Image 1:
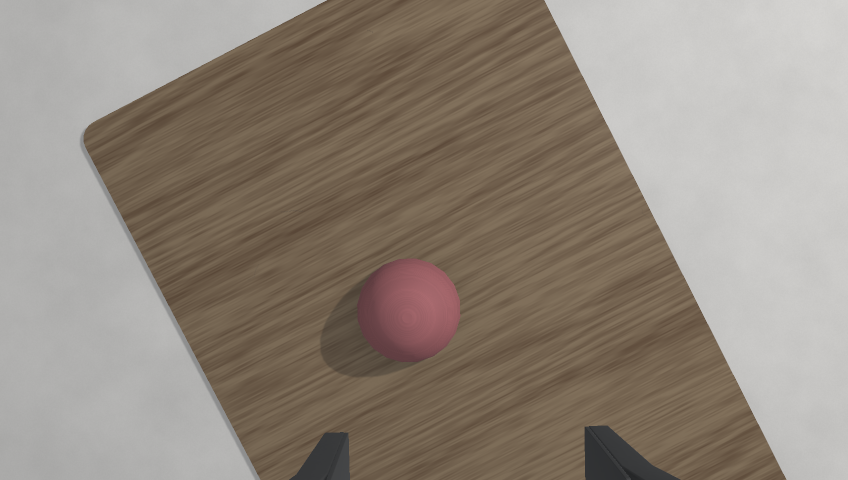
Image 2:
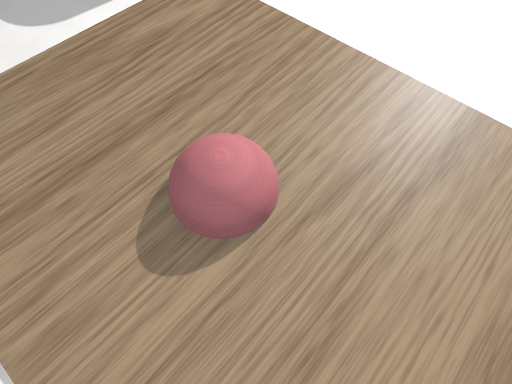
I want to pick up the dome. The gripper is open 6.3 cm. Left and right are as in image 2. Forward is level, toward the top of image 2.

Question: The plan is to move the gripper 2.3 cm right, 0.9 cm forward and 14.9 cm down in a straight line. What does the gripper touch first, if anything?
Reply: Nothing
